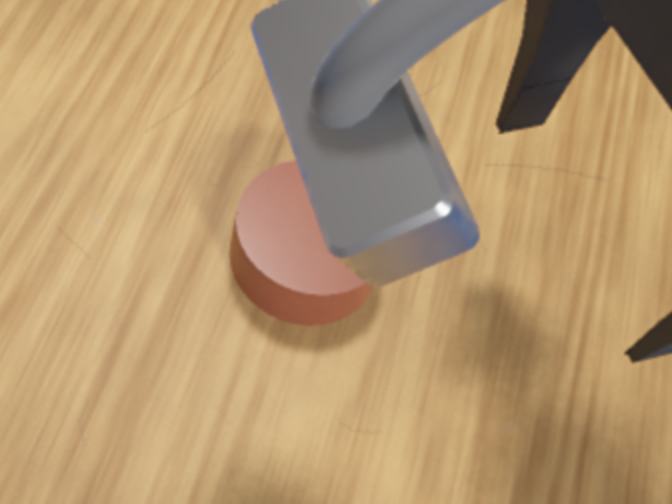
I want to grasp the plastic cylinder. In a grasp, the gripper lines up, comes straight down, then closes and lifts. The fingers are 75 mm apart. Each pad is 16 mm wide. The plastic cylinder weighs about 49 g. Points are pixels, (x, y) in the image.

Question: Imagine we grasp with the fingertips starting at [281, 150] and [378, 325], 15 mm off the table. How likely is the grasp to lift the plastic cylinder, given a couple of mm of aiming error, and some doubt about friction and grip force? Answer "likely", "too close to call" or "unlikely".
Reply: likely
